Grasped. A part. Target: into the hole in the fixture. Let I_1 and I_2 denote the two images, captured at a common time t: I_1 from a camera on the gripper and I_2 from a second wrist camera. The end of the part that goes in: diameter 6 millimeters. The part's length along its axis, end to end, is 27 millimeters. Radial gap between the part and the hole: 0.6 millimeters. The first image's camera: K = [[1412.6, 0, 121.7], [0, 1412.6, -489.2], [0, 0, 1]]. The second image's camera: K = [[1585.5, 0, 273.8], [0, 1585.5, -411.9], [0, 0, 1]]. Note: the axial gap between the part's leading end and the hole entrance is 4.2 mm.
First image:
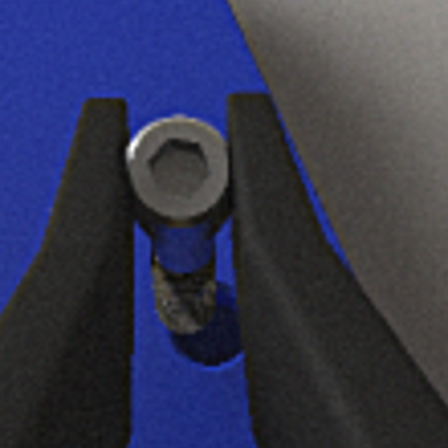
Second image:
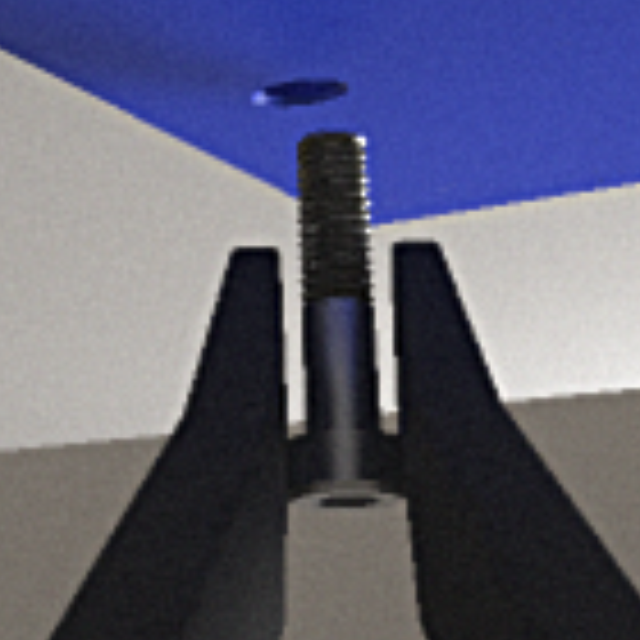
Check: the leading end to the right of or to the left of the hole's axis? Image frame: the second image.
Right

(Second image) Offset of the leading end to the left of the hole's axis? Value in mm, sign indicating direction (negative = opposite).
-2.1

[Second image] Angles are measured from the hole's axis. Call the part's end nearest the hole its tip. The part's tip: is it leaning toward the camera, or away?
away

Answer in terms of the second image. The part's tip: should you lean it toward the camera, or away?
toward

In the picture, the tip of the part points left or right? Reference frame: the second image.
right

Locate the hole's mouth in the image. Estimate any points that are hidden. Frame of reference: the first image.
[211, 324]

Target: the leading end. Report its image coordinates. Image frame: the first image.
[185, 300]

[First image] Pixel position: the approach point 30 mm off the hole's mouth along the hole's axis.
[183, 133]

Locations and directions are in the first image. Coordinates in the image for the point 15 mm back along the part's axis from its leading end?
[182, 230]

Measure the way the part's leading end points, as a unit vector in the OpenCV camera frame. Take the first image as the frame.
[0.05, 0.77, 0.64]

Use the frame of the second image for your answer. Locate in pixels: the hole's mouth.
[300, 93]

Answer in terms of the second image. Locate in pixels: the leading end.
[330, 141]

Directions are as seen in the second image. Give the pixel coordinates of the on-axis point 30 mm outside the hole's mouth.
[340, 495]

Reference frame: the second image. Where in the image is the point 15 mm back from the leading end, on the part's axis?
[338, 332]

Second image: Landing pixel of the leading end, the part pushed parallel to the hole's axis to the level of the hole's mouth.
[324, 90]

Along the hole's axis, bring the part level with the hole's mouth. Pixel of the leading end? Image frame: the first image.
[189, 324]

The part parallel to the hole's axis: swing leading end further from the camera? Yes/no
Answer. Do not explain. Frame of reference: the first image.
No
